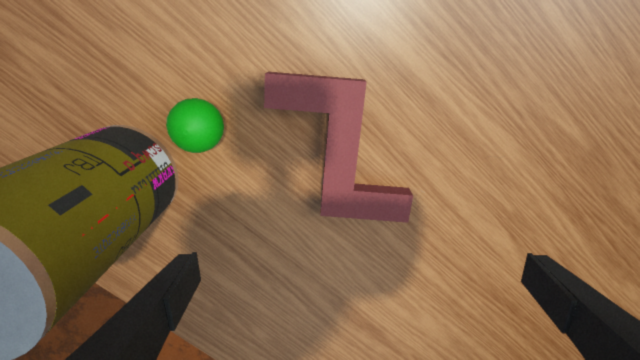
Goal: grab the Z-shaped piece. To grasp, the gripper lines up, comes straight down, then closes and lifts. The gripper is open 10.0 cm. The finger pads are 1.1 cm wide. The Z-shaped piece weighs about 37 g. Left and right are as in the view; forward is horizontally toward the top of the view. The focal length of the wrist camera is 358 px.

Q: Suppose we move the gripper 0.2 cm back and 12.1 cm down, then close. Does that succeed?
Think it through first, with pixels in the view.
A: Open fingertips: (263, 154) and (423, 154)
Their height above the table: 0.7 cm
Way in: clear.
The fingers overlap it by 0.6 cm from their tips.
Width at the pads: 1.9 cm
Once gripped, the pads press on it head-on.
Weight: about 37 g
Center of mass: (341, 150), 0.2 cm horizontally from the middle of where it's gripped
The pads can hold that.
Answer: Yes

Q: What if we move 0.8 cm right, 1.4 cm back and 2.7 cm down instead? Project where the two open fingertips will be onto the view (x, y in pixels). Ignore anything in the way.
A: (247, 257) and (502, 258)

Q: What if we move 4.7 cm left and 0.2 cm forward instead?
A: (49, 258) and (369, 259)

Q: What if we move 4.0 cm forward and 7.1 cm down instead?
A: (240, 100) and (461, 98)

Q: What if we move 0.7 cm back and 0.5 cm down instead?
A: (207, 274) and (510, 276)

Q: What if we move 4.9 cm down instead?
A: (236, 200) and (465, 200)

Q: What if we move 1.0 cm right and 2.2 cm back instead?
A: (236, 321) and (539, 323)
